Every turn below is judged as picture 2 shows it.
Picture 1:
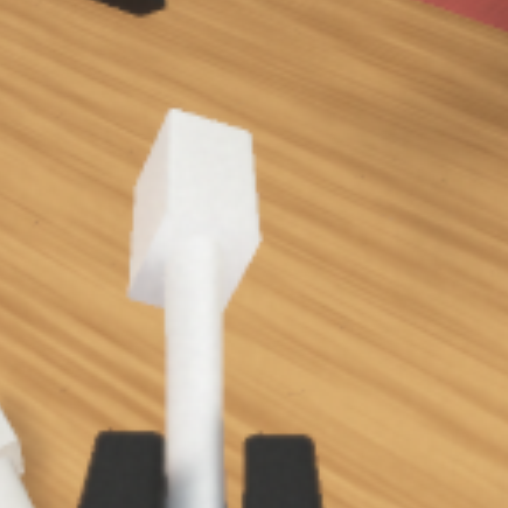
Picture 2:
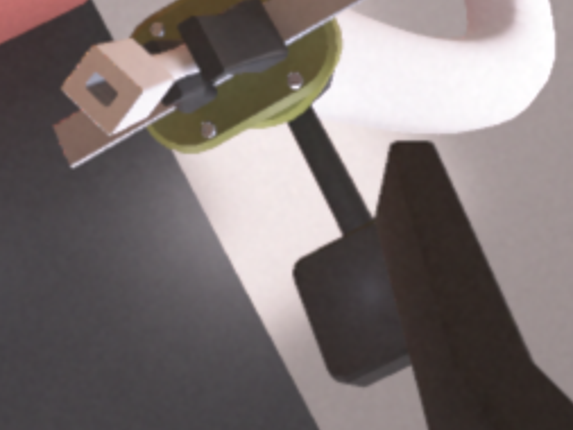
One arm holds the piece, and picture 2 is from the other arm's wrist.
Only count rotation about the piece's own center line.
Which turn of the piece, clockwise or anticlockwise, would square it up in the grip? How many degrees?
22 deg clockwise

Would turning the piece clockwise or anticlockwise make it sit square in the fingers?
clockwise
